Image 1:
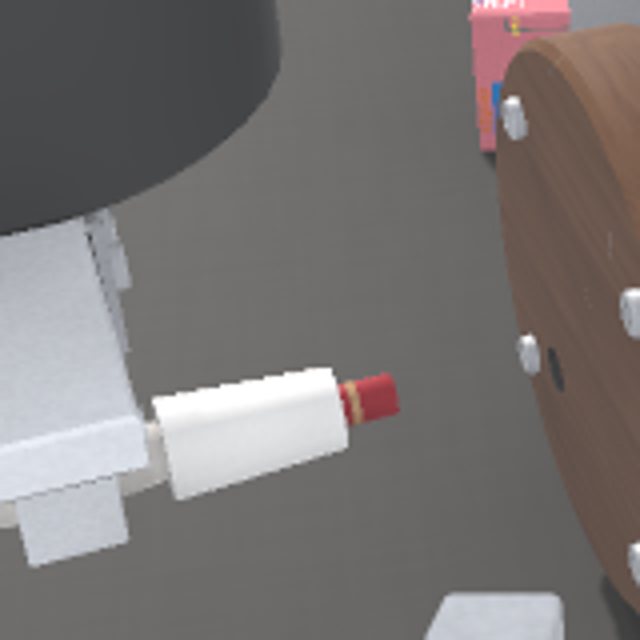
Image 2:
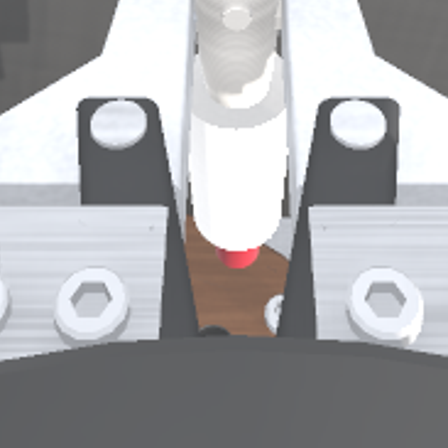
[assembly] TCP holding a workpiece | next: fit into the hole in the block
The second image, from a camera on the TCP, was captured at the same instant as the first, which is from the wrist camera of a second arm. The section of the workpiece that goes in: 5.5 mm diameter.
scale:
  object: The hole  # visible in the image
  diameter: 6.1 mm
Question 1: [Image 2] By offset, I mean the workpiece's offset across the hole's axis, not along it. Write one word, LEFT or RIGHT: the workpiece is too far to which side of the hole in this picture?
RIGHT
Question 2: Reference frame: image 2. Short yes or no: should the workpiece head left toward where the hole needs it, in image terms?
Yes
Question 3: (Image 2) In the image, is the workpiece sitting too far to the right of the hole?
Yes
